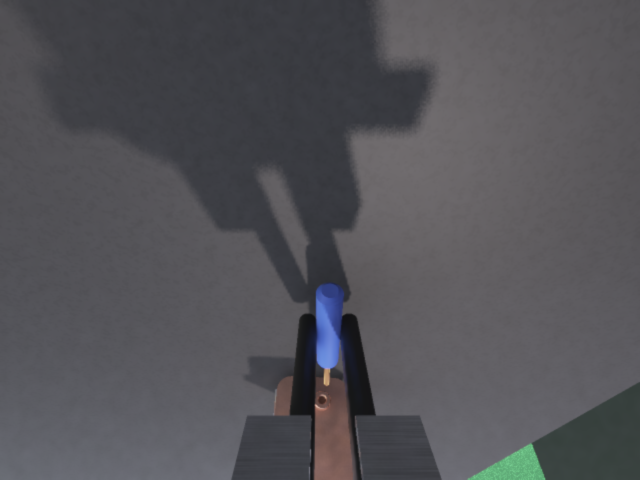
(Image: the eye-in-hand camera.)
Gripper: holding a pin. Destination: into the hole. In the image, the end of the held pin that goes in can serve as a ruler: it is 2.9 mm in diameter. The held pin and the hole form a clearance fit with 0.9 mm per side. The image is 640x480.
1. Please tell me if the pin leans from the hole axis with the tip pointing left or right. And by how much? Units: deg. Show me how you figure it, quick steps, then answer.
Tip at [326, 385]
50 mm back along its center line: [328, 343]
If it were straight, that would be at [338, 343]
The difference has a component of 10.2 px left
At about 2.23 px/mm, that's 10.2 / 2.23 = 4.6 mm
Its back end leans asin(4.6 / 50) = 5° that way, so its tip points right
Answer: right, 5°
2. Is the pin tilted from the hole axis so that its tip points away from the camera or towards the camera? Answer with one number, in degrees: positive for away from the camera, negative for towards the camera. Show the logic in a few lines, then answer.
If it were straight, the pin would be seen about 22° from end-on
It's seen about 20° from end-on
Its back end leans 22 - 20 = 2° towards the camera, so its tip points away from the camera
Answer: 2
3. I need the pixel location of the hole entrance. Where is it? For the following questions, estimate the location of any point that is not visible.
[322, 399]
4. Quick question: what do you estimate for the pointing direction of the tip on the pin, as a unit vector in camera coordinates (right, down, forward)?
[0.00, 0.70, 0.72]
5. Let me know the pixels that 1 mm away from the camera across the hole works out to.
1.7
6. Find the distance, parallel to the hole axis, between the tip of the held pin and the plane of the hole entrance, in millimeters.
21.3 mm
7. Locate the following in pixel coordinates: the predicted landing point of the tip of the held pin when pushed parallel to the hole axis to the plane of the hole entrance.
[322, 399]
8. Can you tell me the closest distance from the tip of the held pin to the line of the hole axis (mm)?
0.2 mm
